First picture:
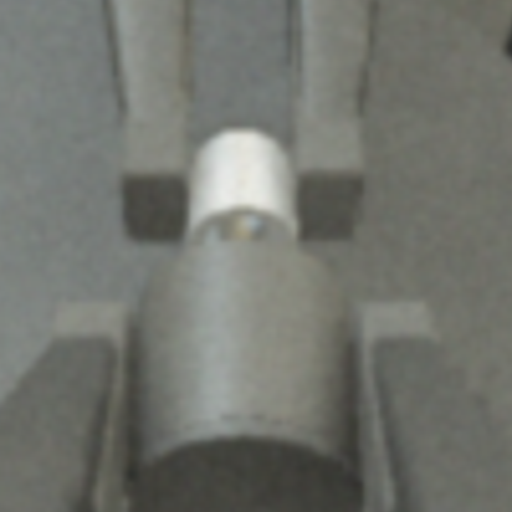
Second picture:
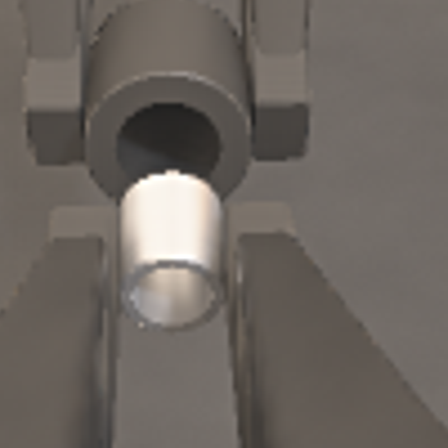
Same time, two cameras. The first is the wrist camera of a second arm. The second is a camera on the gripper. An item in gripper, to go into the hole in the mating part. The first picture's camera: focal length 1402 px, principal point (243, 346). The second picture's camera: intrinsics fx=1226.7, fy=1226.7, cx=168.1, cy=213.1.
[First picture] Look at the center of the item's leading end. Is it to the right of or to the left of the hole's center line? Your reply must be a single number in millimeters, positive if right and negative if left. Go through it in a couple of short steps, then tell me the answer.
Leading end at (242, 249), hole at (243, 314)
Gap along the axis ≈ 12.1 mm
Pushed straight in, it lands at (242, 327)
Its miss has a component of 1.7 px left
Scale that way ≈ 9.4 px/mm
Offset = 1.7 / 9.4 = 0.2 mm
Answer: -0.2

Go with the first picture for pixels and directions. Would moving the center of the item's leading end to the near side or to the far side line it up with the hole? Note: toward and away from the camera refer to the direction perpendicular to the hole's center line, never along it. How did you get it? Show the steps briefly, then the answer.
The first picture: leading end at (242, 249), hole at (243, 314)
The second picture: leading end at (170, 212), hole at (168, 148)
Let g be the gap along the axis, d the offset away from the first picture's camera, and s the offset to the right in the first picture
s ≈ -0.2 mm
In the first picture it looks 7.3 mm out along the axis: 0.72 g - 0.7 d = 7.3
In the second picture it looks 7.9 mm out along the axis: 0.51 g + 0.86 d + 0.01 s = 7.9
Solving: g = 12.1 mm, d = 2.0 mm
Answer: near side

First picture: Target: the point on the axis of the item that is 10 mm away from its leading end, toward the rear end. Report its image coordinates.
(241, 198)

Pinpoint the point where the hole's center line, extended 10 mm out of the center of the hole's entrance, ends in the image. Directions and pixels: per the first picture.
(243, 249)

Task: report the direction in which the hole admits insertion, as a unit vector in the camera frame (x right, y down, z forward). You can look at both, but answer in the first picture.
[0.00, 0.73, -0.68]

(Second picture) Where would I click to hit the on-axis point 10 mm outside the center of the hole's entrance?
(168, 190)

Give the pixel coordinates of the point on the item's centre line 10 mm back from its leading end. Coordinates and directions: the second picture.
(171, 267)

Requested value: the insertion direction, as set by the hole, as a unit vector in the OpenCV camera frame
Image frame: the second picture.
[-0.01, -0.56, 0.83]

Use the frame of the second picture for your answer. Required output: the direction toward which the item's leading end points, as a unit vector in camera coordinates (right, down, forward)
[-0.01, -0.64, 0.77]

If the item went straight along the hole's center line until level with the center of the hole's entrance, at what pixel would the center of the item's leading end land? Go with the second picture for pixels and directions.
(169, 161)
